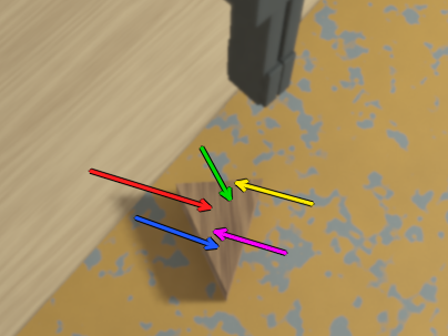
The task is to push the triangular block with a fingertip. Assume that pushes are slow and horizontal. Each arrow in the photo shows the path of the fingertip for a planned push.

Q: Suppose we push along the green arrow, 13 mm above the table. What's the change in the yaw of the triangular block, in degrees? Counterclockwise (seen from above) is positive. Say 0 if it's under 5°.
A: -16
